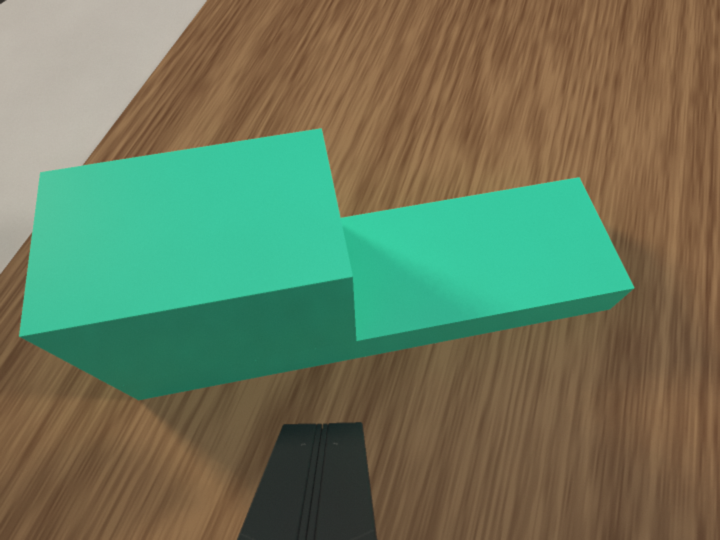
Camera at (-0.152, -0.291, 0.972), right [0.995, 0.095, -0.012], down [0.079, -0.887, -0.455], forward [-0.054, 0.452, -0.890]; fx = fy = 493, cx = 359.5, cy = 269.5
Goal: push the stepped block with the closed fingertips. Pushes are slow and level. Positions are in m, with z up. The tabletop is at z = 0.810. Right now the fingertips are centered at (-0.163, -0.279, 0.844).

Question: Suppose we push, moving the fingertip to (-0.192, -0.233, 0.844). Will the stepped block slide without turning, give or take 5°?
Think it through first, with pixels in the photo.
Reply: The push goes from (324, 460) to (245, 281).
In the photo, it goes mostly up.
The center of mass is at (295, 274). Projected to the push's height, it's at (291, 261).
The push's line passes left of the center of mass.
Pushing up, left of the center of mass, turns it clockwise.
Answer: No
